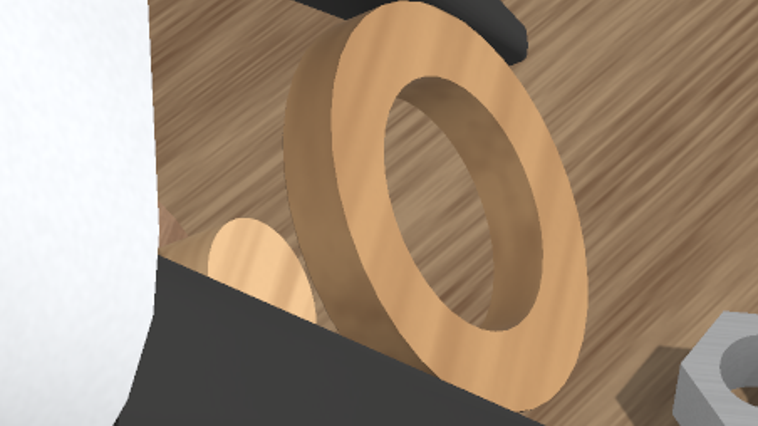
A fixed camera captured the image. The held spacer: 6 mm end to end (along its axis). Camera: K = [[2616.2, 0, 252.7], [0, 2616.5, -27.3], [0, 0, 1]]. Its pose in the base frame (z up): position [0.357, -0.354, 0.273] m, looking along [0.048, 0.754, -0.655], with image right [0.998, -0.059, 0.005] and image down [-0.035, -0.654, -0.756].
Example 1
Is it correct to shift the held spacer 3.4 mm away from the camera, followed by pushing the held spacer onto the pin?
Yes. It's already straight, so go ahead.
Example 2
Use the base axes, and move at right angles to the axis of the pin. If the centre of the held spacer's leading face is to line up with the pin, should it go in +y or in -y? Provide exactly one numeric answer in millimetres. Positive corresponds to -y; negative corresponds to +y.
-0.6
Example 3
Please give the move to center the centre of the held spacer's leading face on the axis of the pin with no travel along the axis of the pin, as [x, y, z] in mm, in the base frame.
[2.7, 0.6, -3.0]
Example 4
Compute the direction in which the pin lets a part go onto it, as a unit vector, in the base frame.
[-0.74, 0.24, -0.62]
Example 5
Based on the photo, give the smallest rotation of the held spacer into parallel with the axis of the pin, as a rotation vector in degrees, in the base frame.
[0, 0, 0]
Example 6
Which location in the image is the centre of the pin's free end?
(263, 298)
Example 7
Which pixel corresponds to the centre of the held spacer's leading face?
(416, 220)
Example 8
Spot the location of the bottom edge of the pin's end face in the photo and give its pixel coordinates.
(291, 378)
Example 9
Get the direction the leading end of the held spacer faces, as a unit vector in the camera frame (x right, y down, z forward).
[-0.76, 0.34, 0.56]
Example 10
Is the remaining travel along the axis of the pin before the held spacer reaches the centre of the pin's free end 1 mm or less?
no
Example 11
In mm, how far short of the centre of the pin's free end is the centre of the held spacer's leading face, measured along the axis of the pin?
23.1 mm
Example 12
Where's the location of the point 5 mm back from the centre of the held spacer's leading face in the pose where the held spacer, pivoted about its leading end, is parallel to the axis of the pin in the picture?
(457, 205)
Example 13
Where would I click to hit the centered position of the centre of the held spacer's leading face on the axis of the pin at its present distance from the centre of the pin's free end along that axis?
(441, 235)
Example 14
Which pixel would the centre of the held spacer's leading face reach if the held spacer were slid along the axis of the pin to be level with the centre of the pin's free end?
(237, 284)
